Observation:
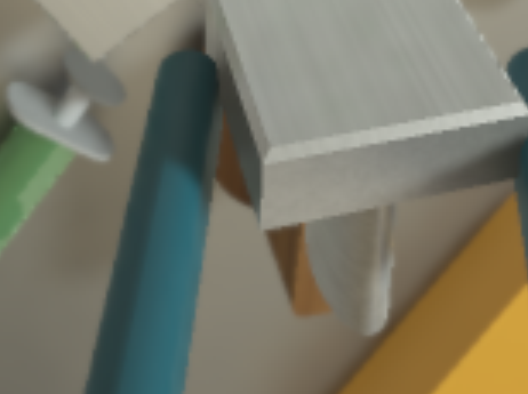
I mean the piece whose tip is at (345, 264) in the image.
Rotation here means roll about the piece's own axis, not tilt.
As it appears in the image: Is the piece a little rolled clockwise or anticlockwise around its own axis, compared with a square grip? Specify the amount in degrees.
17° anticlockwise

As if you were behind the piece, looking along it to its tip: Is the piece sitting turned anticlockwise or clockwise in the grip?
Anticlockwise

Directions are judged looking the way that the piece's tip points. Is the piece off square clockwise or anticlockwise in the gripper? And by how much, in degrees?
17° anticlockwise
